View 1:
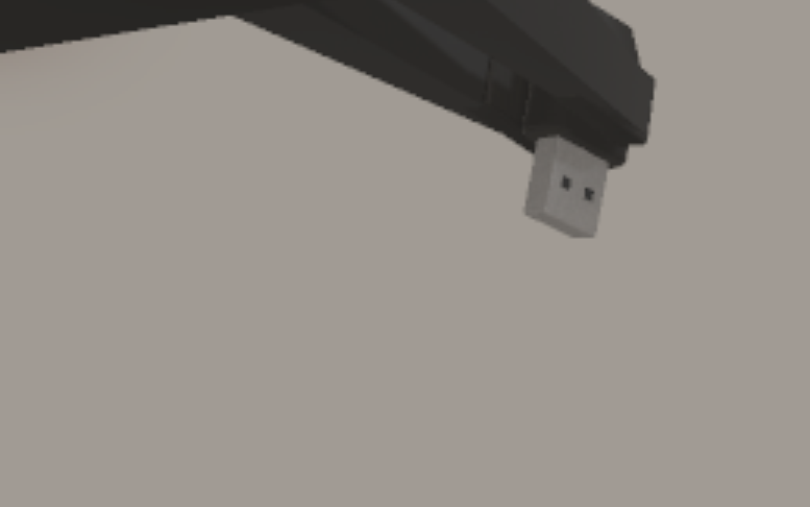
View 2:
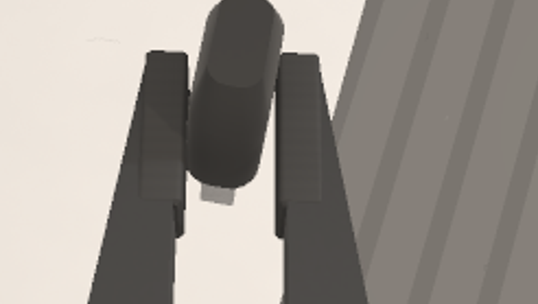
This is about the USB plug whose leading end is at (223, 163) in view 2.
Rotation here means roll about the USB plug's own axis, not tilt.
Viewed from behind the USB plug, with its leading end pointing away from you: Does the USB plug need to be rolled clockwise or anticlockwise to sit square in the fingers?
Anticlockwise
